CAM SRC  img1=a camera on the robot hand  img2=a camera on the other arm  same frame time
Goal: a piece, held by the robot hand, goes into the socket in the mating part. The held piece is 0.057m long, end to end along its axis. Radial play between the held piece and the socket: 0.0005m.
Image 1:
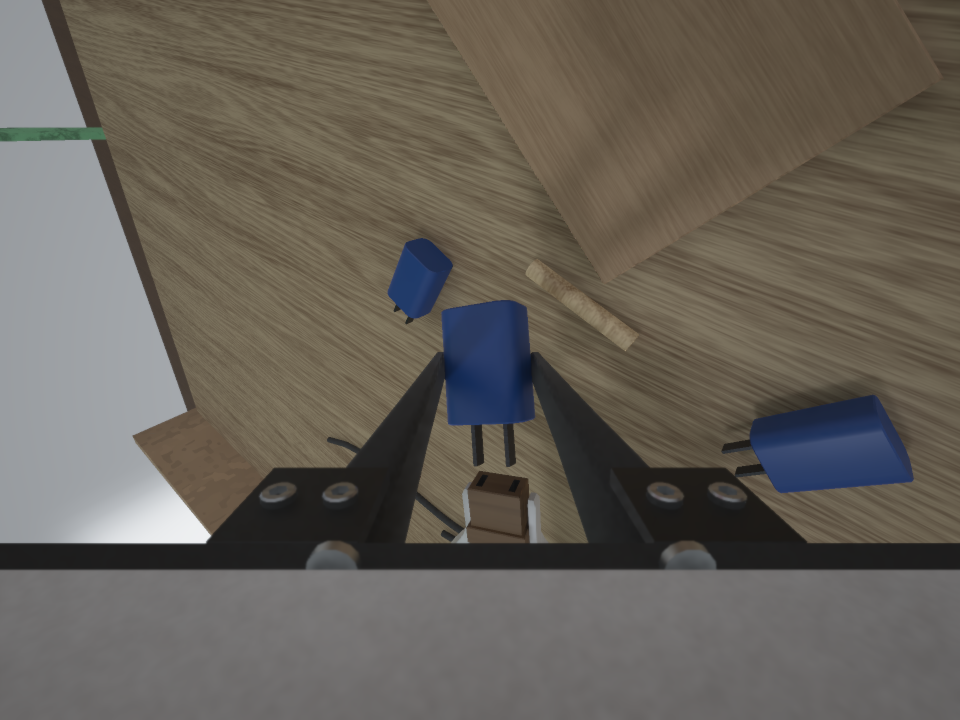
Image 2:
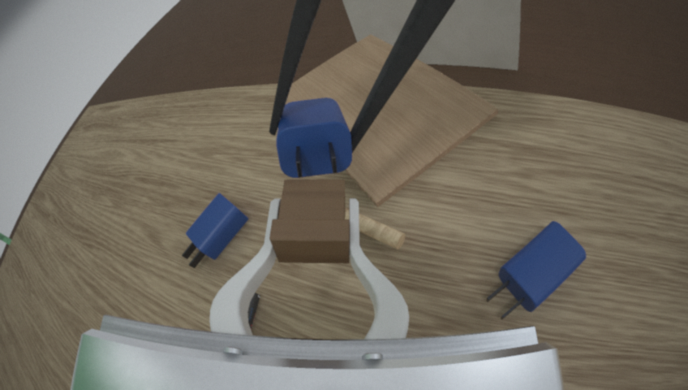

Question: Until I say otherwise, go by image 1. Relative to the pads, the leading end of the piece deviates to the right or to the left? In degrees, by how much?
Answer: right, 4 degrees

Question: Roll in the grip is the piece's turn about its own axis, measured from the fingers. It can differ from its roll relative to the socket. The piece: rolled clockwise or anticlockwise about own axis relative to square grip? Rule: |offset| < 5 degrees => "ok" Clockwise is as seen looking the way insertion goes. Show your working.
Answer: Across its leading end, its midline runs from (477, 465) to (513, 465)
Square in the fingers, that would run from (475, 466) to (514, 464)
So it's rolled about 25° clockwise
=> clockwise

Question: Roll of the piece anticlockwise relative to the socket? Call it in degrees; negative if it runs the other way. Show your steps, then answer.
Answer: Across its leading end, its midline runs from (477, 465) to (513, 465)
Matched to the socket, that would run from (476, 465) to (513, 465)
So it's rolled about 2° clockwise
=> -2

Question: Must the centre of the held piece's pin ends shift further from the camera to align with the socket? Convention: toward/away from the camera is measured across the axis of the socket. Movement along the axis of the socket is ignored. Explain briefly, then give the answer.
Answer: Image 1: leading end at (494, 465), socket at (498, 483)
Image 2: leading end at (316, 167), socket at (315, 190)
Let g be the gap along the axis, d the offset away from image 1's camera, and s the offset to the right in image 1
s ≈ -0.7 mm
In image 1 it looks 6.2 mm out along the axis: 0.81 g + 0.59 d = 6.2
In image 2 it looks 8.0 mm out along the axis: 0.79 g - 0.6 d - 0.15 s = 8.0
Solving: g = 8.8 mm, d = -1.6 mm
=> yes

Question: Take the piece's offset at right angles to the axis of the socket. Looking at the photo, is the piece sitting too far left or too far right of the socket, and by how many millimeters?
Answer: Too far left, 0.7 mm

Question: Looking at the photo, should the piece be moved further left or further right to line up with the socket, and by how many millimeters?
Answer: Further right, 0.7 mm

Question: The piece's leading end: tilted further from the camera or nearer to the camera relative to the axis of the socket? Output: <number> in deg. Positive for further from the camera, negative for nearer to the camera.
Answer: -24

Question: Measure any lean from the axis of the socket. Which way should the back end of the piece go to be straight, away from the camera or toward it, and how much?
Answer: Toward the camera, 24 degrees.
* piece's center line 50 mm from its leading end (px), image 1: (485, 329)
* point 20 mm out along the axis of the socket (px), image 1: (494, 435)
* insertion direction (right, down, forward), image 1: [0.08, 0.94, 0.33]
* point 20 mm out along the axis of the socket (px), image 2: (319, 149)
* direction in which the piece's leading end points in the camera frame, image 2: [0.14, 0.51, -0.85]
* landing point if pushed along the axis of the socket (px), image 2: (315, 187)
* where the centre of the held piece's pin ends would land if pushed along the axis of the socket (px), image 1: (496, 485)

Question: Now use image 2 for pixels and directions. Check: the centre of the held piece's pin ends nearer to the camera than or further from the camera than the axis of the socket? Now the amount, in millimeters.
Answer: nearer, 1.7 mm

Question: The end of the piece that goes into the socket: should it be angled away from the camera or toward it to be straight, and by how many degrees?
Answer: Away from the camera, 23°

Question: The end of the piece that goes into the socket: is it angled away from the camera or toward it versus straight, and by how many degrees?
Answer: Toward the camera, 23°
